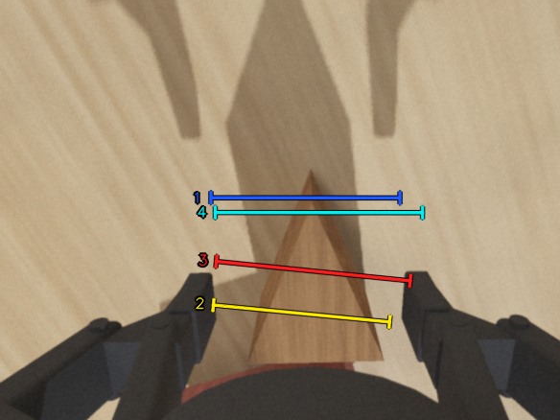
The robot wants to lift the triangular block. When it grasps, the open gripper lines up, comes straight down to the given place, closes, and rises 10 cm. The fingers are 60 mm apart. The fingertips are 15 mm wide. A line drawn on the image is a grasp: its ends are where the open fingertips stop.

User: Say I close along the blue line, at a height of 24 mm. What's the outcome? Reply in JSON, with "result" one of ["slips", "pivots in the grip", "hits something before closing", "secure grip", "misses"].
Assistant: {"result": "secure grip"}
